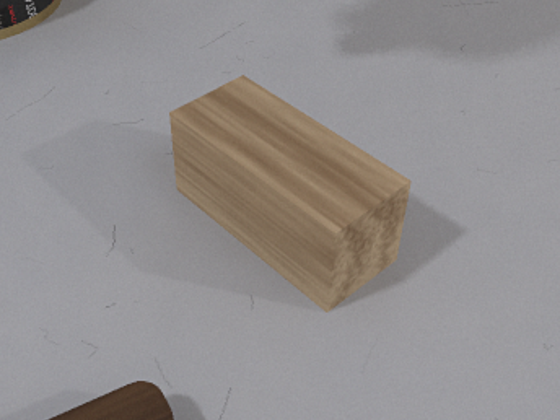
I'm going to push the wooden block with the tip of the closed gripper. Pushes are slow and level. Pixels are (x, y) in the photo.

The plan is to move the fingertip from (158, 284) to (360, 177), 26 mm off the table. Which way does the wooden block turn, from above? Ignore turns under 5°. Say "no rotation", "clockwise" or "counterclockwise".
counterclockwise
